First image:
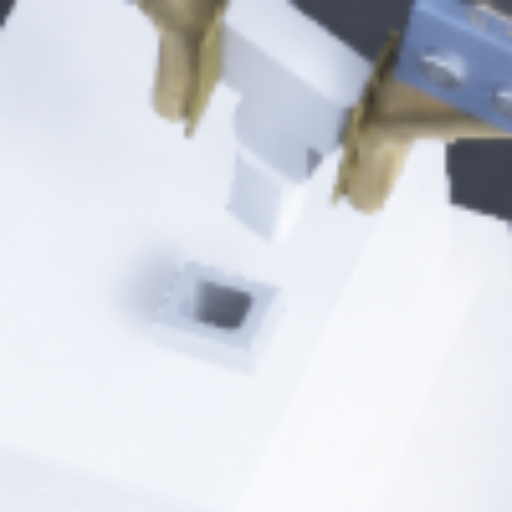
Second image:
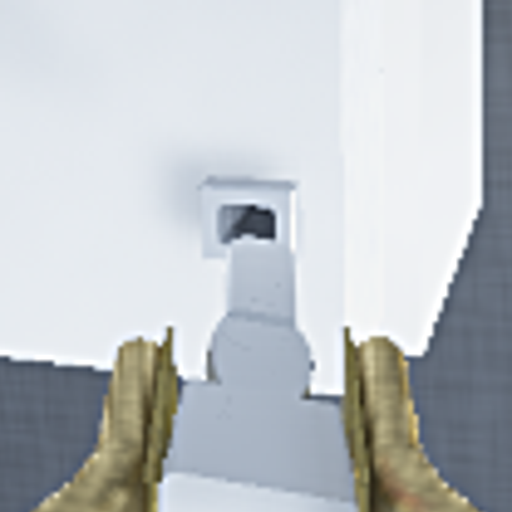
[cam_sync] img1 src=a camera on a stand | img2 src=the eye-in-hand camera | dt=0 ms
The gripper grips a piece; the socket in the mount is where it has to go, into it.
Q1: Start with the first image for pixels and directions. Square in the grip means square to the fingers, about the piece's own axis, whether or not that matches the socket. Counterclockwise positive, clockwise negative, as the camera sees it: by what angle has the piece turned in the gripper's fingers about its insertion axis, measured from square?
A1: -12°
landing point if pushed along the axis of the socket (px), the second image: (293, 212)
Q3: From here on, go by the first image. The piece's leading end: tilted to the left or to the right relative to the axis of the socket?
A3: left
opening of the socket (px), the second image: (246, 226)
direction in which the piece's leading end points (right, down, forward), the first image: [-0.19, 0.17, 0.97]
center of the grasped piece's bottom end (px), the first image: (261, 220)
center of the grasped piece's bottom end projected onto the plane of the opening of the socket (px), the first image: (272, 304)
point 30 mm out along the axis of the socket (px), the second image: (171, 309)
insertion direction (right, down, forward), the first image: [-0.01, 0.41, 0.91]
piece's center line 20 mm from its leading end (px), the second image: (259, 345)
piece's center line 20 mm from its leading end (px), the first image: (276, 147)
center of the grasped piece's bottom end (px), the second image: (260, 252)
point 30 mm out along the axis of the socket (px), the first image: (191, 141)
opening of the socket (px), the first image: (216, 305)
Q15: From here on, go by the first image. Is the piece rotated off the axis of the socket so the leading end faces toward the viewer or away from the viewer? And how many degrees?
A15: away, 16°
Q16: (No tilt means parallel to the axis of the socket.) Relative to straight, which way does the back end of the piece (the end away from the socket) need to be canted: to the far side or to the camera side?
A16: Far side
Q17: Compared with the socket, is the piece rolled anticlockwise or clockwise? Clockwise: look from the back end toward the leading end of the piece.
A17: clockwise
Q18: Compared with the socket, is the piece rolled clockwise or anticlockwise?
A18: clockwise
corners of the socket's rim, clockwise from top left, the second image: (216, 203), (275, 207), (276, 250), (218, 245)
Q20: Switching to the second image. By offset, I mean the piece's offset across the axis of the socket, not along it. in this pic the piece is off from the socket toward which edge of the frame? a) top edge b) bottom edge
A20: a
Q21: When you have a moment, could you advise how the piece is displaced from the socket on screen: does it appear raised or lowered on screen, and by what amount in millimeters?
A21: Raised, 2.6 mm
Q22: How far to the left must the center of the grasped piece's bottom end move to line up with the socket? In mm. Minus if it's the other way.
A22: 6.2
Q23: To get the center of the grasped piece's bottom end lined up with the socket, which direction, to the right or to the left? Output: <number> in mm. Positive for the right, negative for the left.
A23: -6.2
